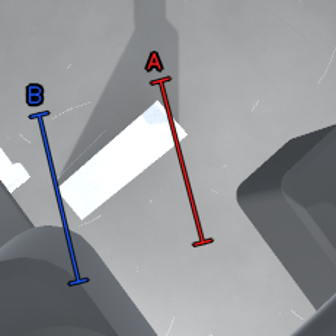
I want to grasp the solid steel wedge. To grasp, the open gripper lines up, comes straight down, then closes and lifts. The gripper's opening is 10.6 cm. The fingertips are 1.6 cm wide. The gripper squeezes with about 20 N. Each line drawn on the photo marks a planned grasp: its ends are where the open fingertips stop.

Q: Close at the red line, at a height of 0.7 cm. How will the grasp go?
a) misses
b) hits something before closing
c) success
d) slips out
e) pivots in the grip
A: c
